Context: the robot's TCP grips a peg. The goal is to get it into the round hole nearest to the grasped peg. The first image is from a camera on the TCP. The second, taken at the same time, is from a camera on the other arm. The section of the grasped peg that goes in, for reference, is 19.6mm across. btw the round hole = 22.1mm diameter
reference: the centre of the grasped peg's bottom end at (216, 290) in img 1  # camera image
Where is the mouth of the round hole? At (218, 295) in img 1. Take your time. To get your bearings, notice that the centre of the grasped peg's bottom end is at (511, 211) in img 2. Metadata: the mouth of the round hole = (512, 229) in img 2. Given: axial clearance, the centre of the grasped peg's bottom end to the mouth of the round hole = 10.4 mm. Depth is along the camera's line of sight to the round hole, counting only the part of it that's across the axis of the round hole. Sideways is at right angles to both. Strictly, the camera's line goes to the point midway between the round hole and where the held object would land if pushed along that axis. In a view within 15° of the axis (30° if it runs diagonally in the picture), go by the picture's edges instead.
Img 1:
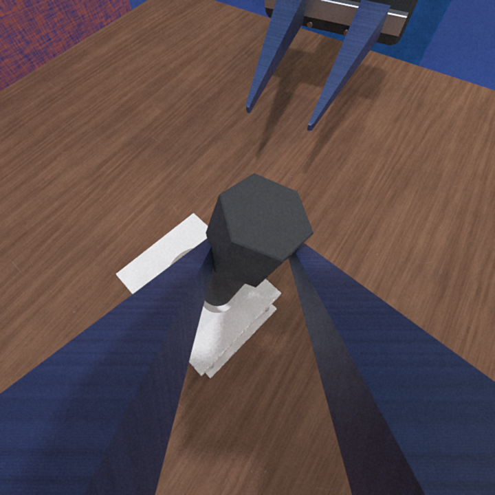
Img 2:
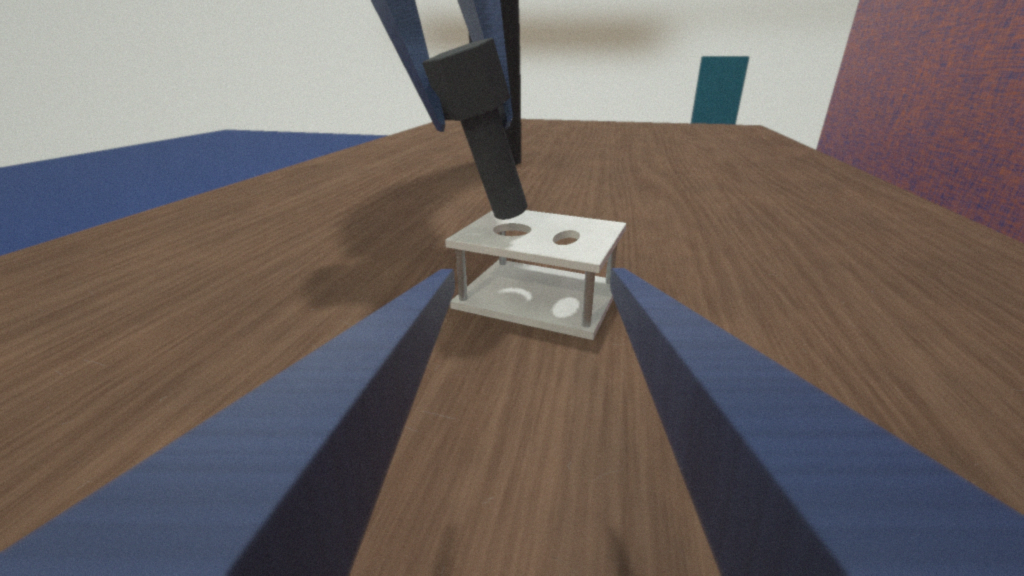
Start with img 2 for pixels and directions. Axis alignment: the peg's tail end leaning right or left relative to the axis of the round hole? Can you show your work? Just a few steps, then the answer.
Leading end at (511, 211)
50 mm back along its center line: (481, 123)
If it were straight, that would be at (510, 116)
The difference has a component of 28.7 px left
At about 1.99 px/mm, that's 28.7 / 1.99 = 14.4 mm
Its tail end leans asin(14.4 / 50) = 17° that way, so its leading end points right
Final answer: Left
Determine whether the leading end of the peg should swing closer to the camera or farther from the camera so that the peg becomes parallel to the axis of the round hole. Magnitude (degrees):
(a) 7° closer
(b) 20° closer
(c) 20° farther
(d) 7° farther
a
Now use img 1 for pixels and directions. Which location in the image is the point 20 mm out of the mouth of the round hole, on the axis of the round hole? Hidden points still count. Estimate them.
(214, 284)
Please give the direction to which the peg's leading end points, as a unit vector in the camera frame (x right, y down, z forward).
[-0.29, 0.44, 0.85]
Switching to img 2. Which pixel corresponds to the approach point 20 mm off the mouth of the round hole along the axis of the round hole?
(511, 194)
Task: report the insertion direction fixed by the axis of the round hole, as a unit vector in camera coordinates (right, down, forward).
[0.00, 0.90, 0.44]
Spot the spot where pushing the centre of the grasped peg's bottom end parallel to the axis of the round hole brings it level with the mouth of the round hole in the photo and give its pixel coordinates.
(511, 229)
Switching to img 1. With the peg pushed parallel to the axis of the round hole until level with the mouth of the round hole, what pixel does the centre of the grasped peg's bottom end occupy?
(218, 295)
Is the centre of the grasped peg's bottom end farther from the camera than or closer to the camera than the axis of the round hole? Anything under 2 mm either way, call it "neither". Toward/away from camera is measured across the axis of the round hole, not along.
neither
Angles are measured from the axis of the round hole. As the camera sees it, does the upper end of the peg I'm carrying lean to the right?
Yes
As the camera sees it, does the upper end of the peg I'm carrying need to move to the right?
No
